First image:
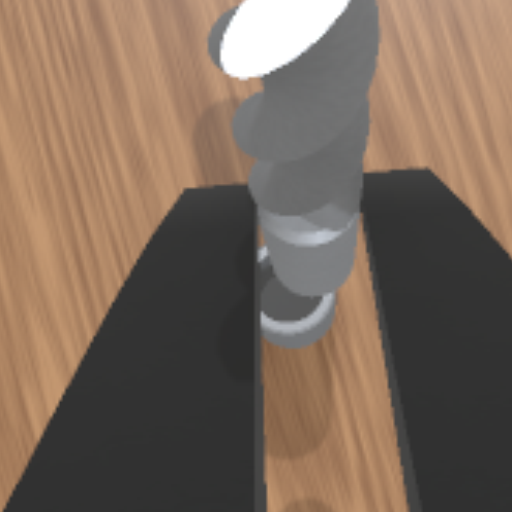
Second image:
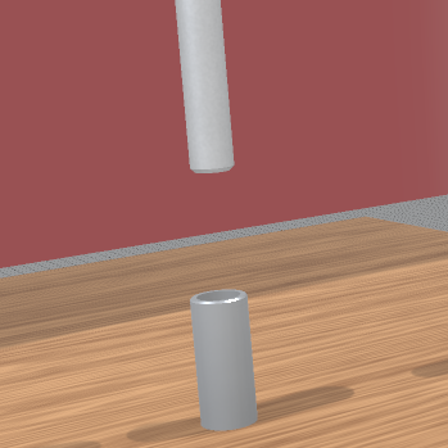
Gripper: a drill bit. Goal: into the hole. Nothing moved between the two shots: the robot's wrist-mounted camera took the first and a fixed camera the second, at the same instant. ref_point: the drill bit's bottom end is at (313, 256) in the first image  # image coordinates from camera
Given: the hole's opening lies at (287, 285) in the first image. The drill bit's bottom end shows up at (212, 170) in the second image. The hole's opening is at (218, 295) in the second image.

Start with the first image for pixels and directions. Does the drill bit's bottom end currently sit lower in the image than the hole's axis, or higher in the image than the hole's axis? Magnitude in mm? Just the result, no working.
higher, 1 mm
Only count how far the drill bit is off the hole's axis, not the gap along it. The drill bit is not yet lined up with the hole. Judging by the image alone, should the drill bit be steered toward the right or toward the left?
Toward the left
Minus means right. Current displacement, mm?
-4 mm
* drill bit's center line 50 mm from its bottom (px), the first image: (306, 186)
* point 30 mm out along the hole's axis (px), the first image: (280, 259)
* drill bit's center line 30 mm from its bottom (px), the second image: (200, 30)
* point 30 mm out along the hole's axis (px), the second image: (206, 161)
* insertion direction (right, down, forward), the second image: [0.06, 0.99, 0.15]
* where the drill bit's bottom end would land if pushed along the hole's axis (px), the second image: (223, 298)
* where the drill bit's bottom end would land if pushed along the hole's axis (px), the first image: (315, 282)
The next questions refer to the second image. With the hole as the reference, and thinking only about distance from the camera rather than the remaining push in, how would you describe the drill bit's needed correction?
Further from the camera
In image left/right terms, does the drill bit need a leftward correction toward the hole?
Yes
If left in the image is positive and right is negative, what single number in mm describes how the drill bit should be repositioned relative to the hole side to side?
+1 mm
